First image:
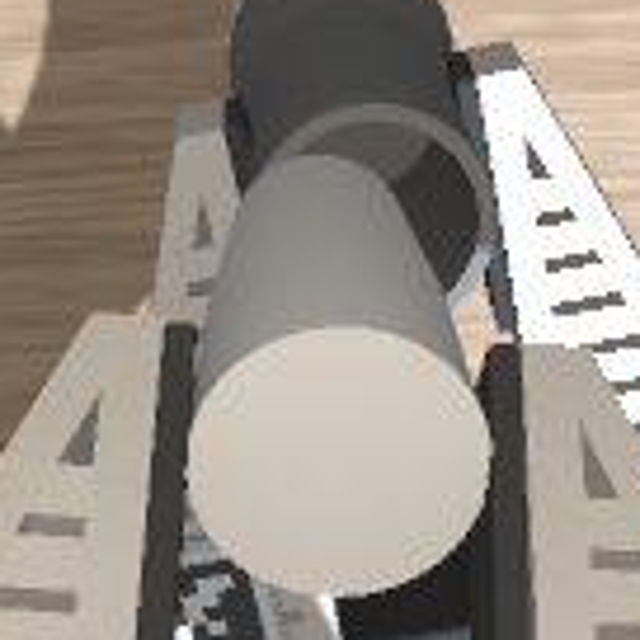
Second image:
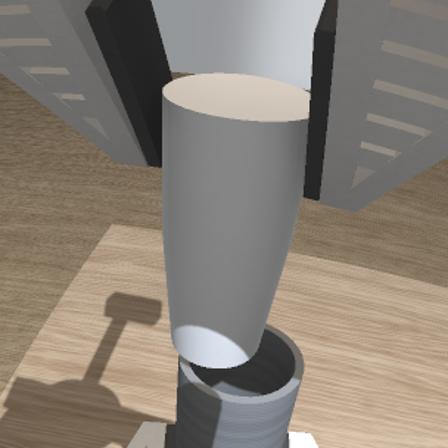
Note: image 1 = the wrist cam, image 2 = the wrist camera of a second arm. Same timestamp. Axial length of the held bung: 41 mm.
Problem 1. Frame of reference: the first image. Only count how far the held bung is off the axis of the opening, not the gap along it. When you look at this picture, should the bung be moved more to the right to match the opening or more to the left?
right

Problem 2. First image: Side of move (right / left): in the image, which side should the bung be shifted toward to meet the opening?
Right

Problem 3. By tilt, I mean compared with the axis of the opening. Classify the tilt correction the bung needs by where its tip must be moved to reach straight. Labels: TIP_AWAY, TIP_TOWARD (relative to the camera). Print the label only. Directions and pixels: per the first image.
TIP_AWAY

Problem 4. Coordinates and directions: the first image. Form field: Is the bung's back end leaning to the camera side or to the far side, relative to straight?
The back end leans 3° to the far side.

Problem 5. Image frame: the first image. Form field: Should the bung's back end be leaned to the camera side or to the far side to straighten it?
The back end should be leaned 3° to the camera side.
